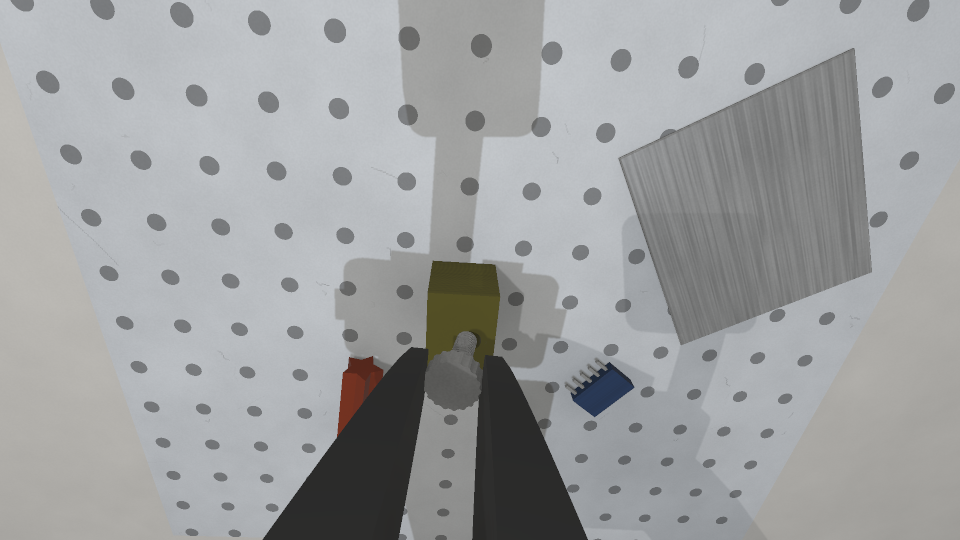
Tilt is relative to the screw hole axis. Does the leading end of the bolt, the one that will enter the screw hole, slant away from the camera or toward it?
away
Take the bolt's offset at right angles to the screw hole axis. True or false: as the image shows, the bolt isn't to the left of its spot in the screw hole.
False
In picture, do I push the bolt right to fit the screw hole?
Yes
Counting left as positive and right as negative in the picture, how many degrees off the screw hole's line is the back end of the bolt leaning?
10°
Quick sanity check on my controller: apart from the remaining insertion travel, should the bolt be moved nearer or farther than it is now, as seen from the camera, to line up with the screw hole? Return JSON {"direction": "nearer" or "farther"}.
{"direction": "farther"}
